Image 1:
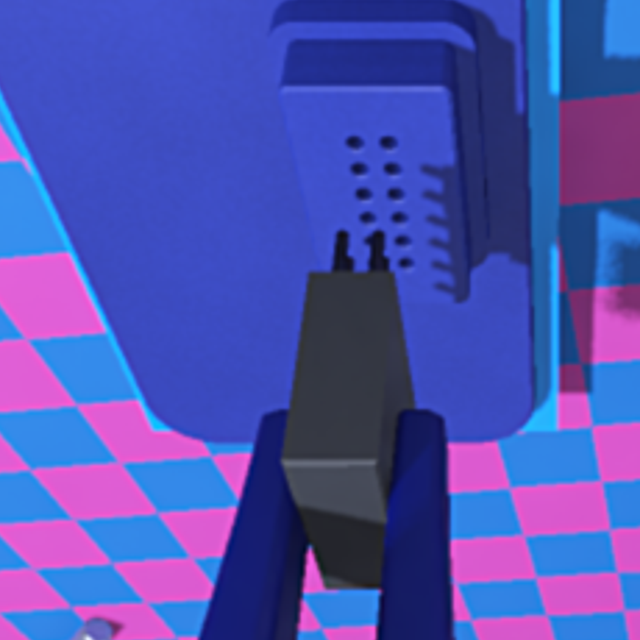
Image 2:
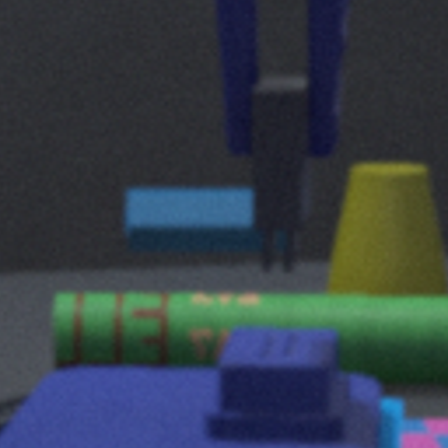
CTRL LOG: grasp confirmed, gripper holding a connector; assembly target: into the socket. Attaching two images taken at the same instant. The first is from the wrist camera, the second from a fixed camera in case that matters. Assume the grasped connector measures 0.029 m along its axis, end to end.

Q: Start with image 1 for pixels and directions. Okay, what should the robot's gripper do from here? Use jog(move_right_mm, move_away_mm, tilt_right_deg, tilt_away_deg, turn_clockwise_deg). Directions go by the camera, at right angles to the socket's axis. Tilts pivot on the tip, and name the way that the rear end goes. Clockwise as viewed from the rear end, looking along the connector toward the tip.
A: jog(0.0, 0.1, 0, 0, 0)
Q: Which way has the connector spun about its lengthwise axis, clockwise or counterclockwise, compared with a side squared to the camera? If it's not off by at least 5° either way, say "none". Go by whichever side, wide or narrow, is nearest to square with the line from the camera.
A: counterclockwise
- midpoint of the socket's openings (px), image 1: (382, 207)
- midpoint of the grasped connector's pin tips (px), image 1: (372, 296)
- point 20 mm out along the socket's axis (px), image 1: (366, 348)
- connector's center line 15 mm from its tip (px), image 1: (360, 412)
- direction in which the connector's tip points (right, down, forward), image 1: [-0.01, -0.84, 0.55]
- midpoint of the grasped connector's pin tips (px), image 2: (280, 263)
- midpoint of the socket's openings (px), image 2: (280, 345)
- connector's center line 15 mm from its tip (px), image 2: (281, 169)
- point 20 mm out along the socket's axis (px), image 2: (280, 220)
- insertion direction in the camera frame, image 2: [0.00, 1.00, 0.06]
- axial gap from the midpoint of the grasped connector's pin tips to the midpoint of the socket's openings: 13.2 mm
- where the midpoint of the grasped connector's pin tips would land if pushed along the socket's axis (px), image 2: (280, 345)
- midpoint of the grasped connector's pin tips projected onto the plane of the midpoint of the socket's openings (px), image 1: (382, 206)
